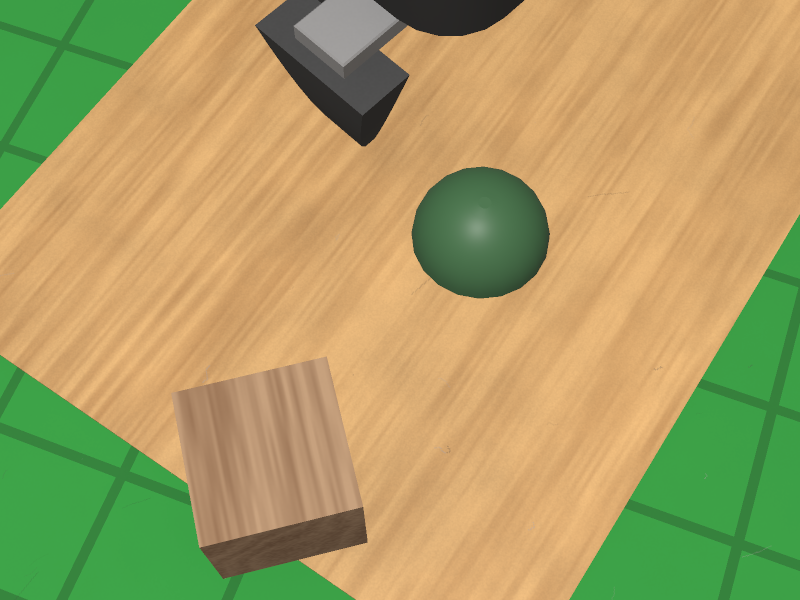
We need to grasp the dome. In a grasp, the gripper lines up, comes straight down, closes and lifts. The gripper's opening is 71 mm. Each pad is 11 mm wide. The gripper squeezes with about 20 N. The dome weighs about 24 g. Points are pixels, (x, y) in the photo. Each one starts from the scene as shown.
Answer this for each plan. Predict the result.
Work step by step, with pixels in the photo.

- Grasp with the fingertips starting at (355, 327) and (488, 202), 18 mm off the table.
Way in: a finger hits the dome at (493, 194).
Answer: A finger hits the dome on the way in.

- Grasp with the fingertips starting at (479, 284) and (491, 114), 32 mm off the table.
Way in: clear.
Between the pads: nothing. They close 5 mm short of it.
Answer: The fingers miss it, and close on air.
